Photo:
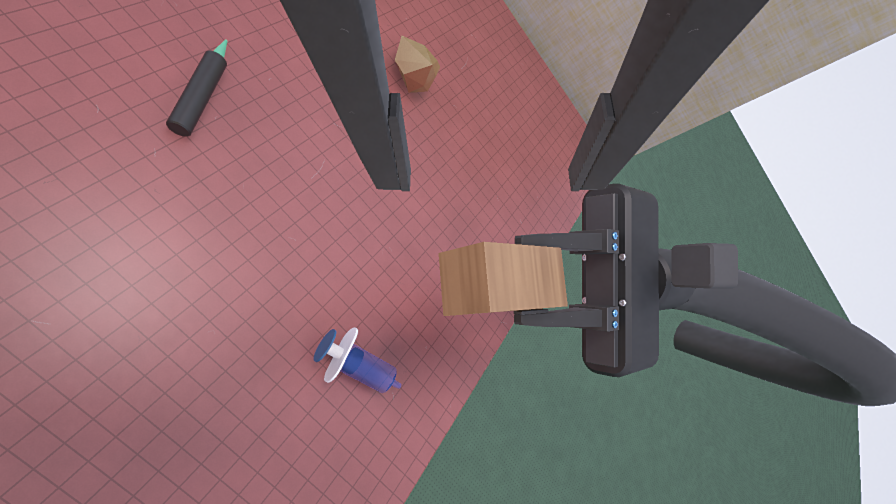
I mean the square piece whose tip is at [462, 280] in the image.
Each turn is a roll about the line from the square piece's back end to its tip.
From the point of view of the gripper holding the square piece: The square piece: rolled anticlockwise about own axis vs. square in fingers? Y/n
No

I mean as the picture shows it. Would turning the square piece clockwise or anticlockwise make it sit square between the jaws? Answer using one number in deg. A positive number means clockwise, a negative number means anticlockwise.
+7.8

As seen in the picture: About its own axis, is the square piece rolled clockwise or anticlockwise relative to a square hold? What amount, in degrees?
Anticlockwise, 7.8 deg
